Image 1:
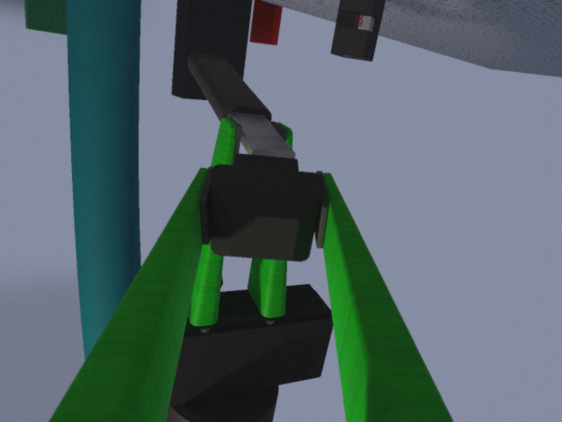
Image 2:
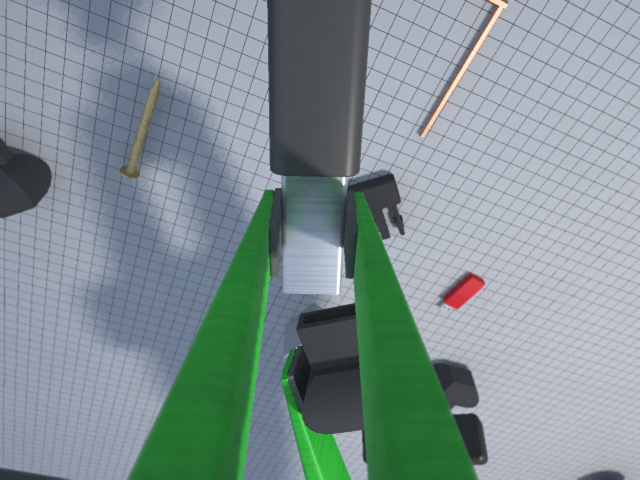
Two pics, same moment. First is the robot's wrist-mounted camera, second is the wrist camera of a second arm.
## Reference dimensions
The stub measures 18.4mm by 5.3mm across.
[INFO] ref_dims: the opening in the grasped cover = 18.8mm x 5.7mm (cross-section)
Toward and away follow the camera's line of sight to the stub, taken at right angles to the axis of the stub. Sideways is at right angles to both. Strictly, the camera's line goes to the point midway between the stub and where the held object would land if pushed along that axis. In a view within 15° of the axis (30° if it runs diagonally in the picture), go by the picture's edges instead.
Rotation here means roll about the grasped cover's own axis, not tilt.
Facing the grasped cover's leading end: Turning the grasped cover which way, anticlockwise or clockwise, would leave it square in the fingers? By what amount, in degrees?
clockwise, 3°

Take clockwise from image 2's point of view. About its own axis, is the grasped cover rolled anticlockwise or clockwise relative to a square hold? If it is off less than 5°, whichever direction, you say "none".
none

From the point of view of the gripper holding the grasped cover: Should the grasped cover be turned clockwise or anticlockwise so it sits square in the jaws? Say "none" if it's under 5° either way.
none

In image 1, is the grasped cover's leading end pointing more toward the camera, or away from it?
away

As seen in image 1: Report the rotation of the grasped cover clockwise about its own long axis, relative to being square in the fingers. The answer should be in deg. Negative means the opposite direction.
3
